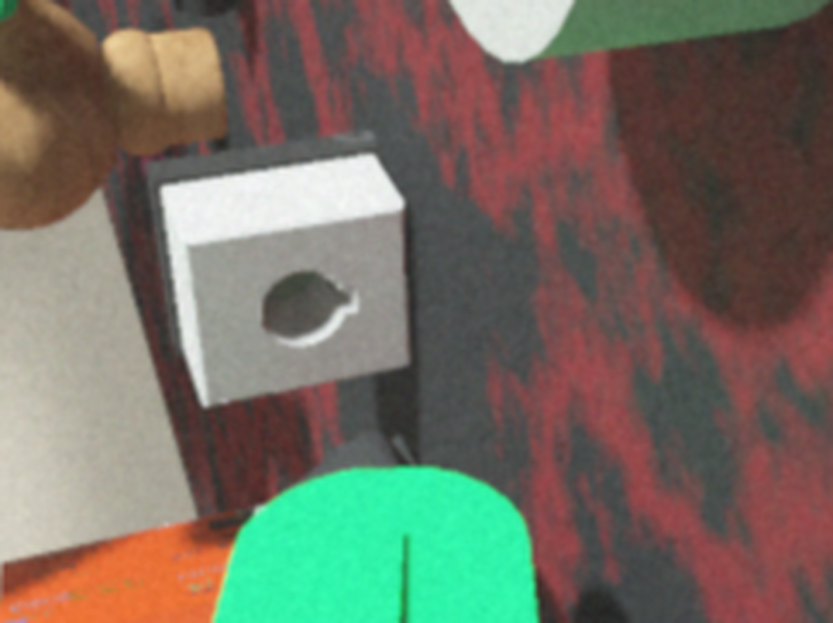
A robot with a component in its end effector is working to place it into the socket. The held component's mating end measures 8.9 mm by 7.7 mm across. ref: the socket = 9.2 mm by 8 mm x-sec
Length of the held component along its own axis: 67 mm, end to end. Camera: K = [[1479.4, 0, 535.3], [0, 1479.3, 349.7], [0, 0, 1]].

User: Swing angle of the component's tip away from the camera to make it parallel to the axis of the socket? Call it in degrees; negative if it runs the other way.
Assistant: -5

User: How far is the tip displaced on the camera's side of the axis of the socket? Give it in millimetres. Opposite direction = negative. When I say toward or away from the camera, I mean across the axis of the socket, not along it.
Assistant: 1

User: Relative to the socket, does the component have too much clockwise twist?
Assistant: No.

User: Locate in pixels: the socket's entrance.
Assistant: (303, 308)

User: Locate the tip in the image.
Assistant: (356, 476)

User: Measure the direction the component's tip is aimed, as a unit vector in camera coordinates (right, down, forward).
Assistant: [-0.34, -0.45, 0.82]

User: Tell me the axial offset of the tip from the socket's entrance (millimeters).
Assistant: 28 mm

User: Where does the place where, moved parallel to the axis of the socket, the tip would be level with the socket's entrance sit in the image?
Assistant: (283, 311)
